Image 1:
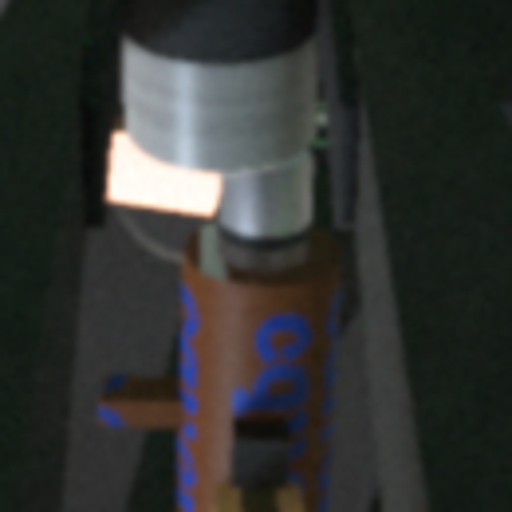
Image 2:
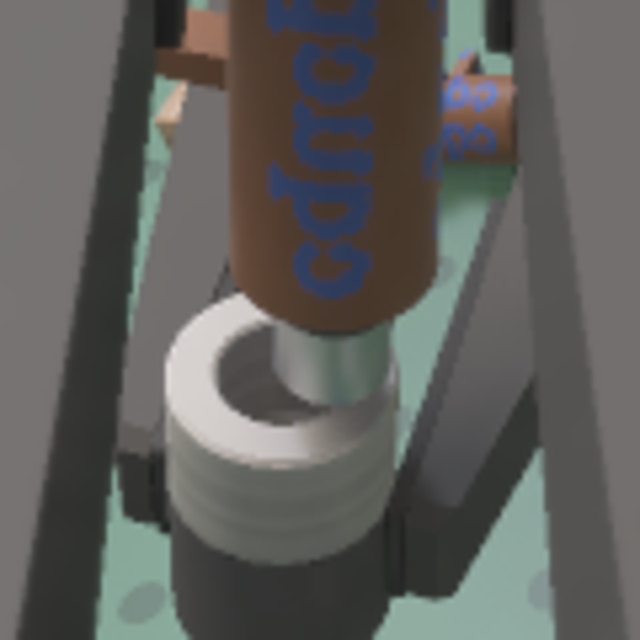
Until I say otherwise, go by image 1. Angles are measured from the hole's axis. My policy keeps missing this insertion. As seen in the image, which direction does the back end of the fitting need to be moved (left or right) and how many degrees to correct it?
Right, 2 degrees

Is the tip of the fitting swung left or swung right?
It's swung right.

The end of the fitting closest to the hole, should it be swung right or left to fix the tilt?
It should be swung left.

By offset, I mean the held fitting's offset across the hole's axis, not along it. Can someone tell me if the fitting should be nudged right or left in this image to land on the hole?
It should be nudged left.

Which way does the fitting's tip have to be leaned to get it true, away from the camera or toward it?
Toward

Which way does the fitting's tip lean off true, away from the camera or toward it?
Away

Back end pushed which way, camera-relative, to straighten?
Away from the camera.
